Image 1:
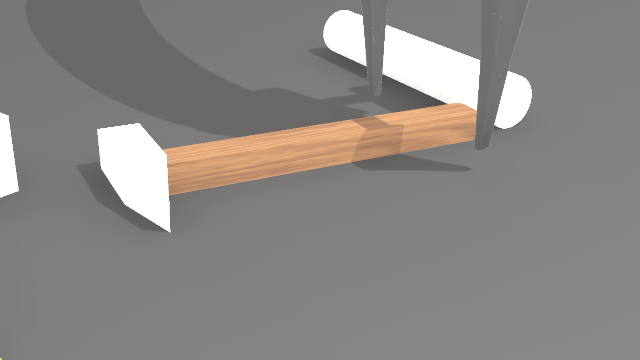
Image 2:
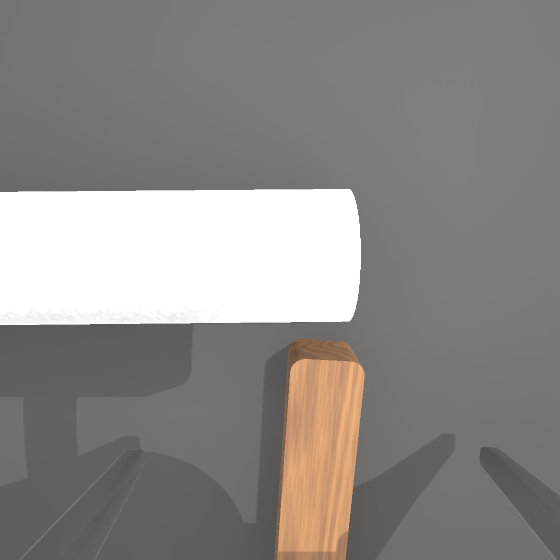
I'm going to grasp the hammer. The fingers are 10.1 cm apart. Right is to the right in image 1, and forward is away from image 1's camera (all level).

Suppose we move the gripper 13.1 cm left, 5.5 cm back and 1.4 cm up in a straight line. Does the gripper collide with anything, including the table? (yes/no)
no
